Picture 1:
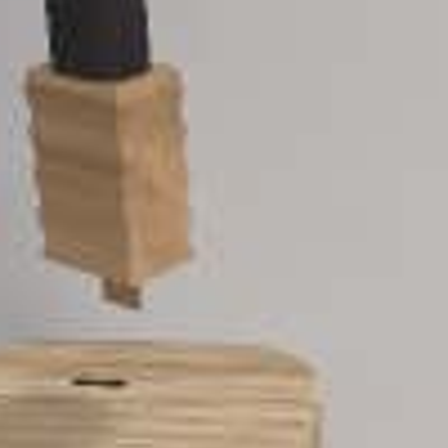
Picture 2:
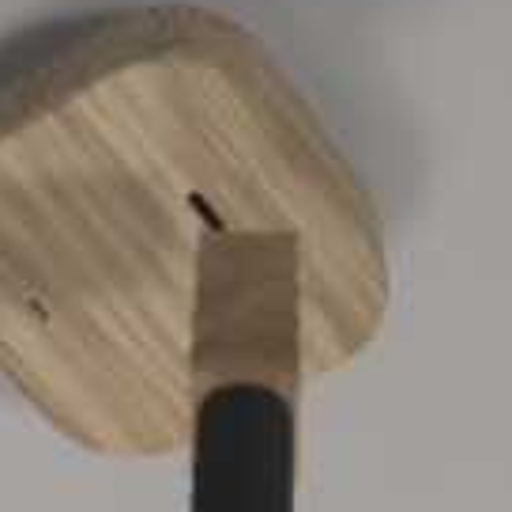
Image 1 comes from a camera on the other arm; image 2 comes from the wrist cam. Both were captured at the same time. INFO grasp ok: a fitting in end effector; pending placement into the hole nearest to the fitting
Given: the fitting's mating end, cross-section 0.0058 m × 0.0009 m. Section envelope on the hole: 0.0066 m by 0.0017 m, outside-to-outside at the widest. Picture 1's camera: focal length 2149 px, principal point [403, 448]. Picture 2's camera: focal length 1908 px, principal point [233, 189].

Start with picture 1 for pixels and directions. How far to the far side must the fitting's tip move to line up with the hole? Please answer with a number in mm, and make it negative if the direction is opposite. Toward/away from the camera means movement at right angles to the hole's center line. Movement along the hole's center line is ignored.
-3

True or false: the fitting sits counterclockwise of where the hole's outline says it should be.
False.
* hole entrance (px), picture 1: [99, 383]
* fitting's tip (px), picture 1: [123, 304]
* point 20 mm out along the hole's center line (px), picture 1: [86, 215]
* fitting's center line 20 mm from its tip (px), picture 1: [107, 134]
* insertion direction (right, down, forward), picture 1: [0.01, 0.89, 0.45]
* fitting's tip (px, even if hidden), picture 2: [249, 259]
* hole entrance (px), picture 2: [207, 214]
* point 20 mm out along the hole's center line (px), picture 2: [205, 327]
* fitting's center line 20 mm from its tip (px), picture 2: [245, 380]
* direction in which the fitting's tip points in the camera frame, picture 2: [0.02, -0.53, 0.85]
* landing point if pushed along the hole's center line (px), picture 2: [248, 215]
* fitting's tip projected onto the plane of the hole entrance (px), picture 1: [127, 370]
